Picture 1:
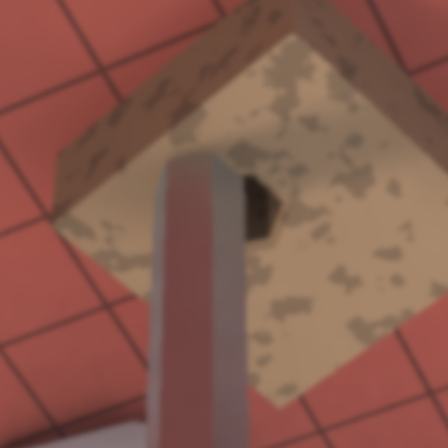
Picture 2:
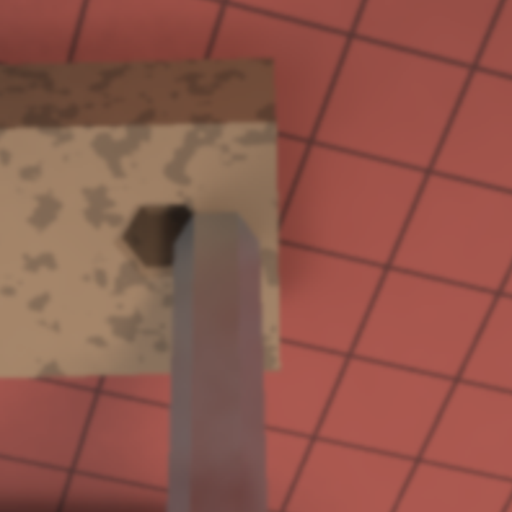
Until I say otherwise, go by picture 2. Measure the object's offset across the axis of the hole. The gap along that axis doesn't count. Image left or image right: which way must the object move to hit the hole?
Image left

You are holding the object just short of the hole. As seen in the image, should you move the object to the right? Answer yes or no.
No
